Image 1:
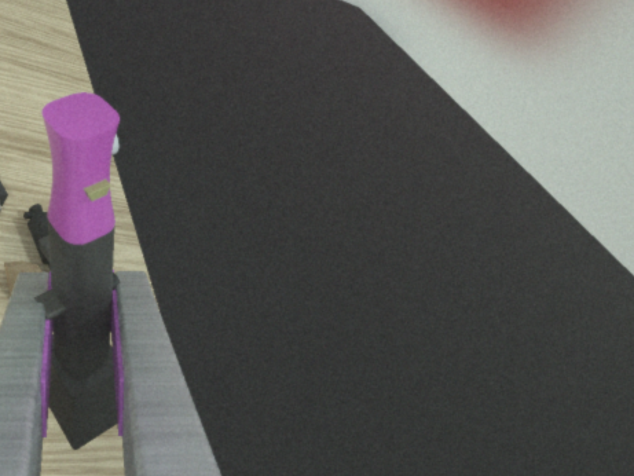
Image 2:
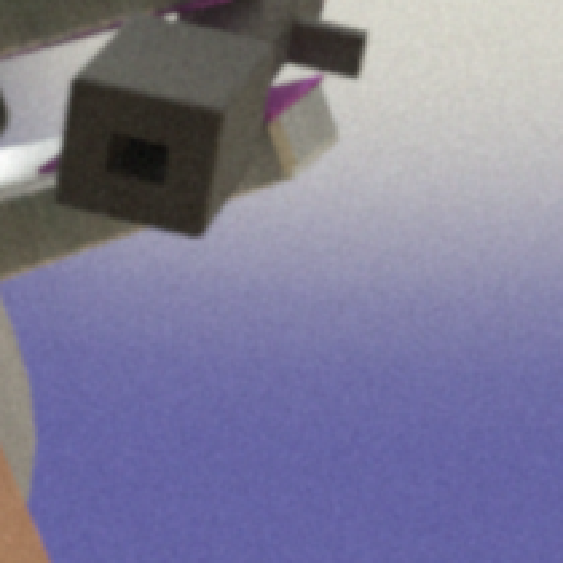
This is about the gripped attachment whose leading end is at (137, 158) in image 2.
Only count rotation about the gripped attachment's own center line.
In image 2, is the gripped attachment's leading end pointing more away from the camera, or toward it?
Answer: toward

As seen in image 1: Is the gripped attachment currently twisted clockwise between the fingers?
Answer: no

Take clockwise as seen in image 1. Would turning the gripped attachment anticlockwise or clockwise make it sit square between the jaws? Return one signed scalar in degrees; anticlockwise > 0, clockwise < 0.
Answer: -30.8

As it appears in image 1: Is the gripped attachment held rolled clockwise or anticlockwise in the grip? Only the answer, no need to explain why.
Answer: anticlockwise
